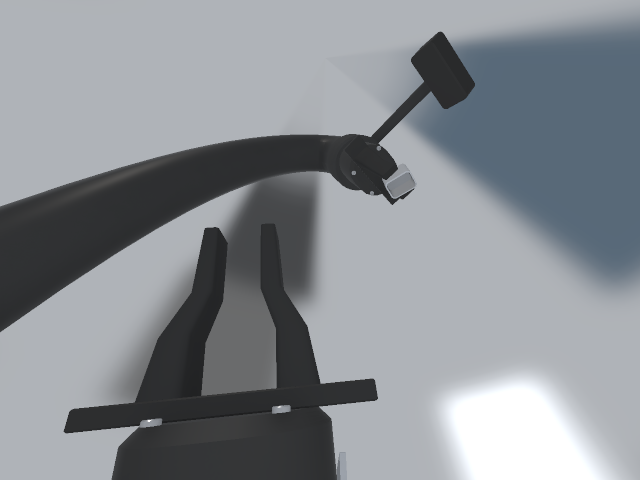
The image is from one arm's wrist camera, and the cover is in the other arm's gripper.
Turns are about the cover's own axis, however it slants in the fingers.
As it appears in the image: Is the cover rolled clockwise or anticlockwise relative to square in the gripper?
Clockwise
